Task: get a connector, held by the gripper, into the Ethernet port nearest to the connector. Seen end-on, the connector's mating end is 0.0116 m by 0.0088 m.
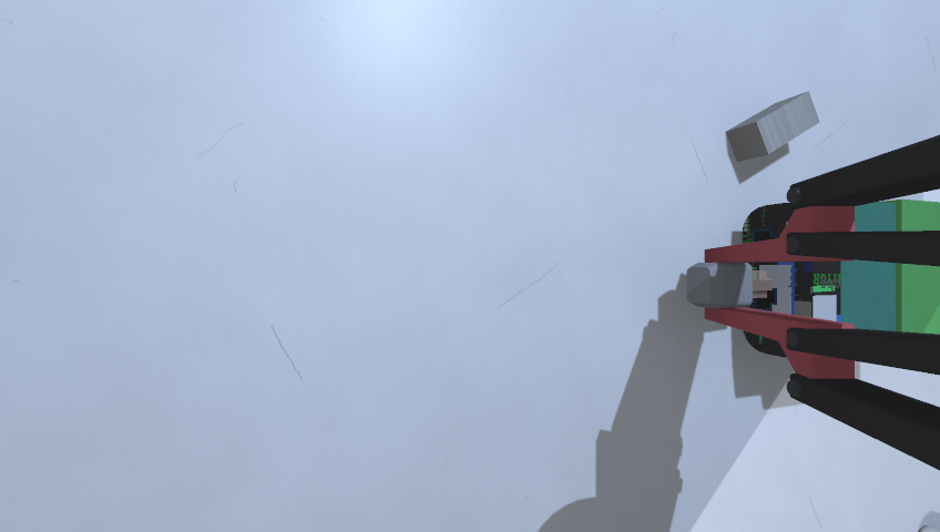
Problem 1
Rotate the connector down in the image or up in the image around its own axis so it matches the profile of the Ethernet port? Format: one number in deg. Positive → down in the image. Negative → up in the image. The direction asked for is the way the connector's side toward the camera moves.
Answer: 0
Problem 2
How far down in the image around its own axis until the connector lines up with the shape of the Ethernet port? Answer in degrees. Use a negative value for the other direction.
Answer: 0
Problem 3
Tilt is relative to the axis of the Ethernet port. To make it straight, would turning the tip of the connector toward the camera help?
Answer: Yes
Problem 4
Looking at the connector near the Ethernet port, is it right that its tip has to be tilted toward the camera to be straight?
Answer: Yes
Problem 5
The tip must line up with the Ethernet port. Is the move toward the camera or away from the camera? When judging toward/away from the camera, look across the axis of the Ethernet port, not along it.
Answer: Away
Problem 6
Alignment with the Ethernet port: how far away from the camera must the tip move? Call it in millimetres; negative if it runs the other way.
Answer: 2.3
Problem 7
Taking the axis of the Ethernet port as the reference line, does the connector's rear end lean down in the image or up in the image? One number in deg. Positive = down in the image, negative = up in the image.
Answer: 0
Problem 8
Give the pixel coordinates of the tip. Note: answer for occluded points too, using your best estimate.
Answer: (759, 283)
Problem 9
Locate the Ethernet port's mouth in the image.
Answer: (762, 295)
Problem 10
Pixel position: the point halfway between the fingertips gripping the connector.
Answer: (719, 284)
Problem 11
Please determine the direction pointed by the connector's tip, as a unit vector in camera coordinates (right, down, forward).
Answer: [0.91, 0.00, 0.42]
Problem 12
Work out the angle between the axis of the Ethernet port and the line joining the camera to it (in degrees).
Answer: 37 deg
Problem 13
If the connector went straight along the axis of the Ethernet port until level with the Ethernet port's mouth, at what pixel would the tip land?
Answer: (766, 283)
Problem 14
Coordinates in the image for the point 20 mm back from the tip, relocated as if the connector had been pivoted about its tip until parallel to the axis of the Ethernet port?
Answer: (725, 284)
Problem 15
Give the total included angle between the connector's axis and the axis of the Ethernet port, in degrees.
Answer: 6 deg
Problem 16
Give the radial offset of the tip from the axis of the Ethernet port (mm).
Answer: 5.7 mm
